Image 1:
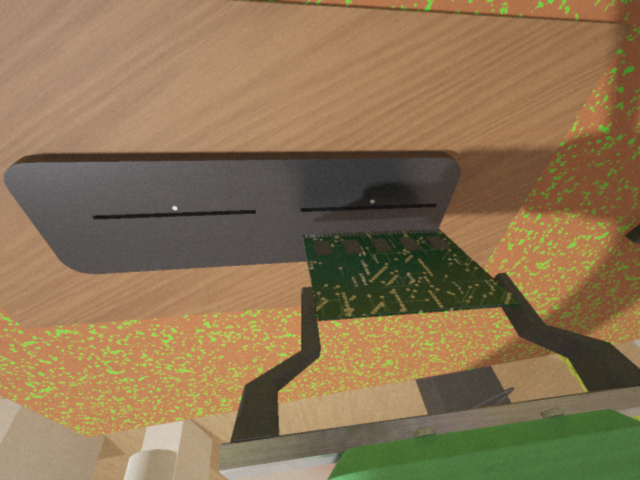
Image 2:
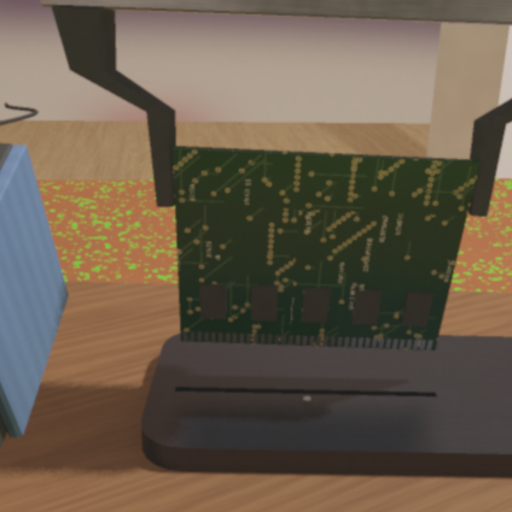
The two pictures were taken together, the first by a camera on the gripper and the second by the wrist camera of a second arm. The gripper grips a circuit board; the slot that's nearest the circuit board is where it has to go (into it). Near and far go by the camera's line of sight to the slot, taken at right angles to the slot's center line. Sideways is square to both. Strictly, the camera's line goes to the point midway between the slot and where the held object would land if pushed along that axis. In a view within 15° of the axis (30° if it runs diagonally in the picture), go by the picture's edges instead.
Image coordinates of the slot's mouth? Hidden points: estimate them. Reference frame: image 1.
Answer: (370, 207)
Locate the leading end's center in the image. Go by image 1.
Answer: (372, 232)
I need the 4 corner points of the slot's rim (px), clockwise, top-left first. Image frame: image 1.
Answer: (301, 208), (436, 203), (434, 207), (301, 212)
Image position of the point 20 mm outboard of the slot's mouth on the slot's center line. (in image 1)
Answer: (381, 232)
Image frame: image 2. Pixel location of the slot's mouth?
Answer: (306, 391)
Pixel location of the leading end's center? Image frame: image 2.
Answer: (308, 344)
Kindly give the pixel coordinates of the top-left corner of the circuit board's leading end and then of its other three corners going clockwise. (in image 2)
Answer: (186, 338), (429, 347), (430, 350), (186, 342)
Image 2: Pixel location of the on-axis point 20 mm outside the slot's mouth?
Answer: (309, 328)
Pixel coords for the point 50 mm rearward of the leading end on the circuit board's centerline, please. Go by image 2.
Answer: (323, 194)
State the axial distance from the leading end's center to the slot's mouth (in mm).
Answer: 11 mm
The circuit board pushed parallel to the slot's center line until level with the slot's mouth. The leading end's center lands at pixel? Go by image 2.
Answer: (307, 377)
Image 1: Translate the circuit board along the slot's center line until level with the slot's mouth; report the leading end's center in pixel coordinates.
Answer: (367, 219)
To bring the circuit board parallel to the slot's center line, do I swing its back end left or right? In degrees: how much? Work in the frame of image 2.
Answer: left, 2°
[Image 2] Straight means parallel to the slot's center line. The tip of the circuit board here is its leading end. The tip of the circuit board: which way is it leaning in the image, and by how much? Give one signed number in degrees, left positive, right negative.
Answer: 2°
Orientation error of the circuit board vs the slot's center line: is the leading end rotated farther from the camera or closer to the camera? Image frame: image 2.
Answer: farther
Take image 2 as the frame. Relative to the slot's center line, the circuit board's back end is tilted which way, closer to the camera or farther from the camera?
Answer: closer
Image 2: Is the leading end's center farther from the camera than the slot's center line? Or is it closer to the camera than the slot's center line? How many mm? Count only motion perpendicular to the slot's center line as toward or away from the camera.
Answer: farther, 8 mm
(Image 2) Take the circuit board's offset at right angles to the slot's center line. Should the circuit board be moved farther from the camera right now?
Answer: No
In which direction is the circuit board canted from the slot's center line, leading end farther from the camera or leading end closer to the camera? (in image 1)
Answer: farther
